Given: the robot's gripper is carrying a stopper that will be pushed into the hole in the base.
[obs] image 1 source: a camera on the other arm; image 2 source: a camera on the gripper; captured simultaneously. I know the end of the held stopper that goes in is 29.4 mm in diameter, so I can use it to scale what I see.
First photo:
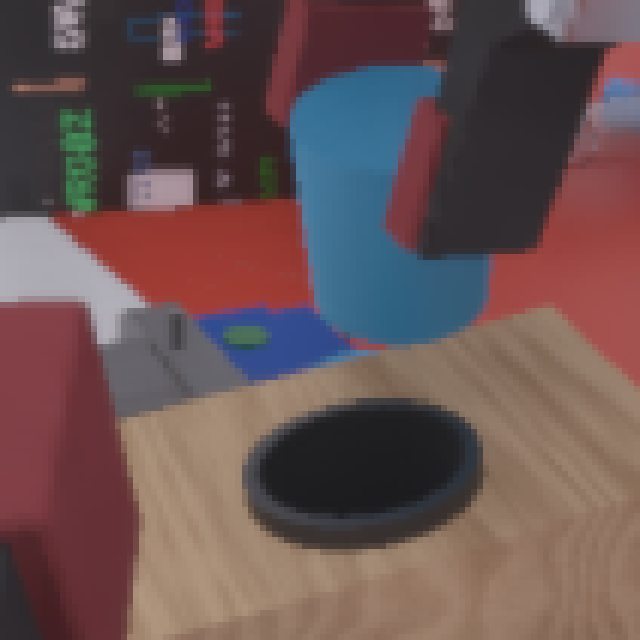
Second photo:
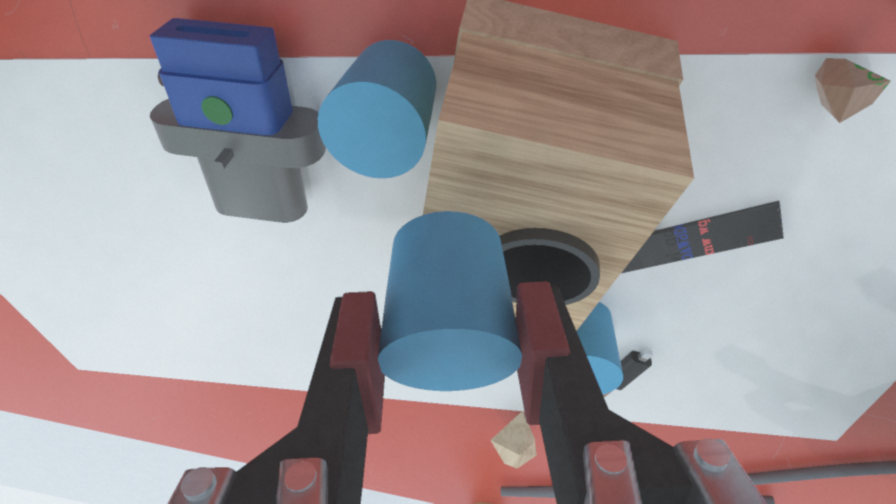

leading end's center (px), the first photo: (401, 293)
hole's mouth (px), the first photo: (361, 459)
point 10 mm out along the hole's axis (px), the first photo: (351, 398)
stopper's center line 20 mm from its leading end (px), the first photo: (398, 184)
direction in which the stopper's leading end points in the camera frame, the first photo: [0.00, 0.86, 0.52]
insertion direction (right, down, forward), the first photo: [0.10, 0.92, 0.37]
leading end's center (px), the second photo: (446, 246)
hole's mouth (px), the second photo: (538, 276)
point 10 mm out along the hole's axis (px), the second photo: (536, 305)
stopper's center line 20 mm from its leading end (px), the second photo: (448, 315)
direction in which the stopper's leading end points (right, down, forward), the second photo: [-0.02, -0.80, 0.60]
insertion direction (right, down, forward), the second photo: [0.16, -0.79, 0.59]
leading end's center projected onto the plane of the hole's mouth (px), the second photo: (452, 218)
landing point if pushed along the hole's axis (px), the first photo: (408, 346)
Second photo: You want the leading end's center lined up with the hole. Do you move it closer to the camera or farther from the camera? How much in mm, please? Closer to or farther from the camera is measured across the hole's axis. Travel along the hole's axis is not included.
21.1 mm farther
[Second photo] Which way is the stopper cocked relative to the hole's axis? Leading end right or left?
left
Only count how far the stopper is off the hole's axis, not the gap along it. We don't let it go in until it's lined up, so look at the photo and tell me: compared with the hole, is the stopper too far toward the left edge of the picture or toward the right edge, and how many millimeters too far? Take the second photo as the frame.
Toward the left edge, 25.6 mm
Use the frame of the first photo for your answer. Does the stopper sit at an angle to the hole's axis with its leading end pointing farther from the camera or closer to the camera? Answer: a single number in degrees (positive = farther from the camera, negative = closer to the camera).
+10
